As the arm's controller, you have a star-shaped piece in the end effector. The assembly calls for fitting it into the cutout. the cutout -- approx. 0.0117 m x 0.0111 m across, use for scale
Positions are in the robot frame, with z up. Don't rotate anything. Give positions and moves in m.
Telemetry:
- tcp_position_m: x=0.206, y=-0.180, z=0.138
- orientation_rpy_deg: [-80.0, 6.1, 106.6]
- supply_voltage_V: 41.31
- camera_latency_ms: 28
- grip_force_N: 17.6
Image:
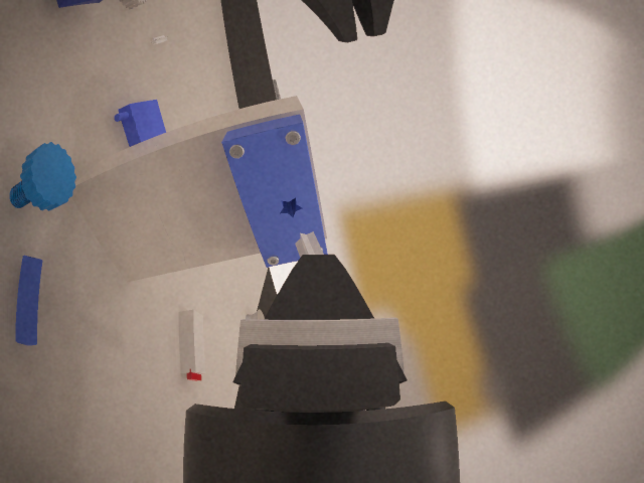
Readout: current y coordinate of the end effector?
-0.180
